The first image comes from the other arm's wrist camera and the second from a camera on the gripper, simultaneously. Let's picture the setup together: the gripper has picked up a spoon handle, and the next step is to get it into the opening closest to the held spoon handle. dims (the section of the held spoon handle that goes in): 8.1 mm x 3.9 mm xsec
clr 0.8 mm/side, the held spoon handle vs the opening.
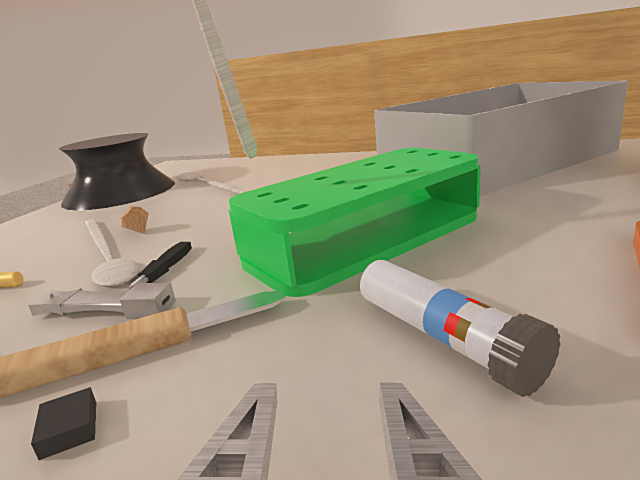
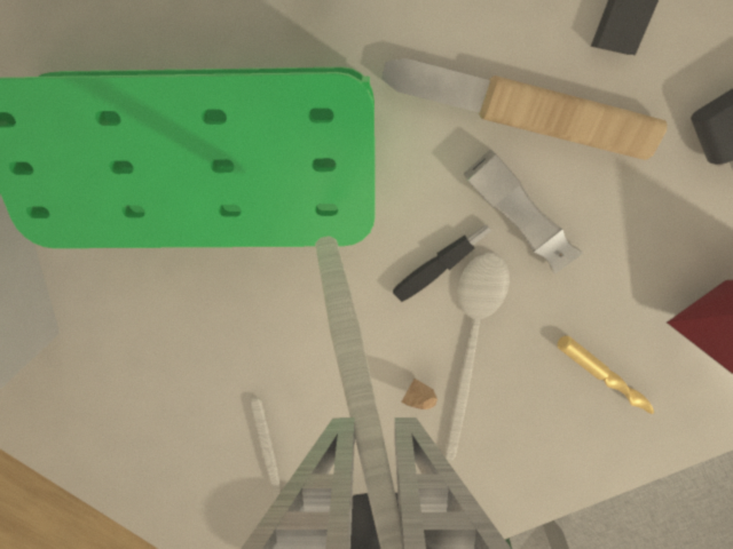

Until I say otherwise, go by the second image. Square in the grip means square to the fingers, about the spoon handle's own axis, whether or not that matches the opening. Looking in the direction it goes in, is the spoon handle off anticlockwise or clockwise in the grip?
anticlockwise
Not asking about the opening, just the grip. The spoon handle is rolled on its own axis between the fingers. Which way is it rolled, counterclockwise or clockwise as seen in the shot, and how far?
Counterclockwise, 7°
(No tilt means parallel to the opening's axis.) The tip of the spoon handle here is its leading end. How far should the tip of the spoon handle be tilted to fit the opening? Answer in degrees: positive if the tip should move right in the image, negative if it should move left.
+10°
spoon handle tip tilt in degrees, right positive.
-10
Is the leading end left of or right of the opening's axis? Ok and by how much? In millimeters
2.4 mm right
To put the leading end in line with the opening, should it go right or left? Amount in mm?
2.4 mm left
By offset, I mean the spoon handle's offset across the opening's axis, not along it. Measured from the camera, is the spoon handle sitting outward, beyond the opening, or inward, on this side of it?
Outward
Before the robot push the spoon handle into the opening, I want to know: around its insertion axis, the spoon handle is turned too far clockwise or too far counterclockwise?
Too far counterclockwise
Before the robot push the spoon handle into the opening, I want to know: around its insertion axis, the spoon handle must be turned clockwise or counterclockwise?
Clockwise
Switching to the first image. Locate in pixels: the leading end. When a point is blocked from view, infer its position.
[253, 157]
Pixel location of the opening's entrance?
[264, 194]
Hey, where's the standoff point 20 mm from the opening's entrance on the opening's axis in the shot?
[259, 160]
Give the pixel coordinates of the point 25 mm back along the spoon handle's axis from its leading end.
[238, 113]
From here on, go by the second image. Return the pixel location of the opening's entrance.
[326, 209]
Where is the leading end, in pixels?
[325, 239]
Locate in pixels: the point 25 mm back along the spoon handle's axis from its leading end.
[332, 269]
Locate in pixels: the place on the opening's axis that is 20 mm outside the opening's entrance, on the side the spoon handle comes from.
[321, 227]
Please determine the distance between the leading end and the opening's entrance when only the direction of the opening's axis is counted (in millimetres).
21.6
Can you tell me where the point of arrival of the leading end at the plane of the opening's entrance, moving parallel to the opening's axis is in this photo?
[330, 219]
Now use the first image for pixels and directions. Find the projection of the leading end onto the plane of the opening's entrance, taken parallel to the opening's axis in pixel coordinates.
[259, 194]
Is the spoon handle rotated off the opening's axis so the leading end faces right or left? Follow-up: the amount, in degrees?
9 degrees right
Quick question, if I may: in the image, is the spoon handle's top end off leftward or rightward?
It is off 9° leftward.
